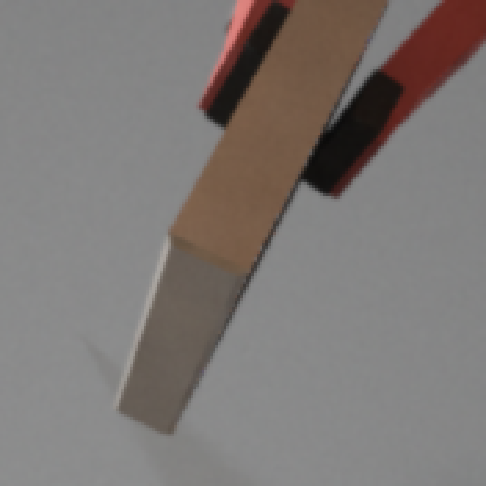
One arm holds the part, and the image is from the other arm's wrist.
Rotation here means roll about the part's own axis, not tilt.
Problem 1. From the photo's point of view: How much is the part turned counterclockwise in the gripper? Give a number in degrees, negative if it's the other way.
9

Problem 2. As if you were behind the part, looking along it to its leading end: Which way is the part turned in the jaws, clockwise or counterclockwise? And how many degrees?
9 degrees clockwise

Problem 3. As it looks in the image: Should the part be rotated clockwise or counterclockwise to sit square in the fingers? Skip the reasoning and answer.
Clockwise

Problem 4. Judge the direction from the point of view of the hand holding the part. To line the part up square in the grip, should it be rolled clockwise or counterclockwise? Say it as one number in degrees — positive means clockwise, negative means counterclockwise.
-9
